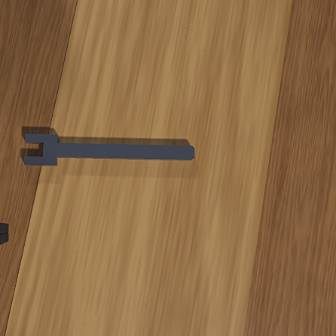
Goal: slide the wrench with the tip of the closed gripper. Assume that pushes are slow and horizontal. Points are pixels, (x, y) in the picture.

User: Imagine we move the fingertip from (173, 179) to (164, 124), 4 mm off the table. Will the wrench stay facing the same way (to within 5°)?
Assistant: No

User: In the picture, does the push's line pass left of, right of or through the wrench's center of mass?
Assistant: Right of it
